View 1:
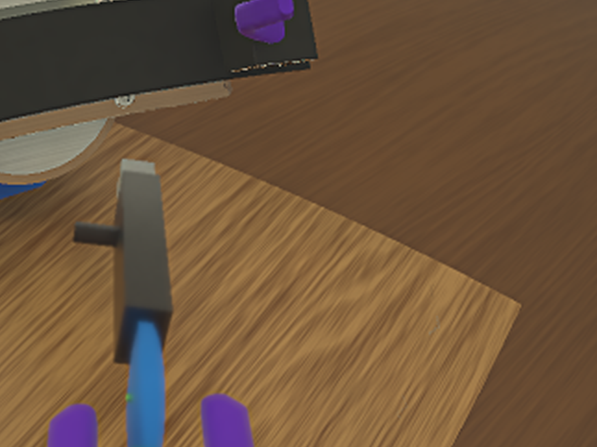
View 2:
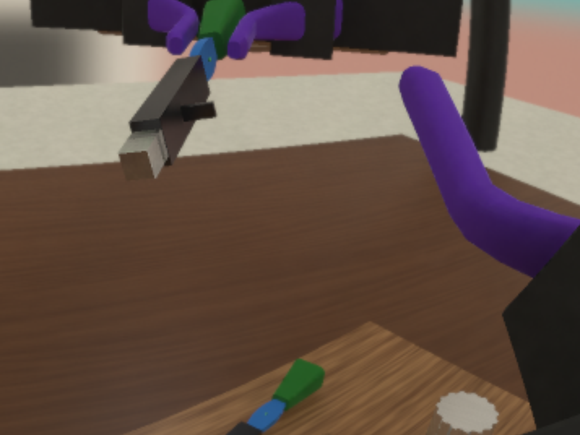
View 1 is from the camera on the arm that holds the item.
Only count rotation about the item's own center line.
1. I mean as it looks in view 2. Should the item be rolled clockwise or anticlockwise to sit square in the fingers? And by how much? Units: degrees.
Clockwise, 14°

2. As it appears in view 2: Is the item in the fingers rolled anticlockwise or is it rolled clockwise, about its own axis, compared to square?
Anticlockwise

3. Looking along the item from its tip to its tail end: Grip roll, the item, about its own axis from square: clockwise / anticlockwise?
Anticlockwise

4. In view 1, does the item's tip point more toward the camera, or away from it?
Away

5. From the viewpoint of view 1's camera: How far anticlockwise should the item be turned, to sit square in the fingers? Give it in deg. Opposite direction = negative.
+14
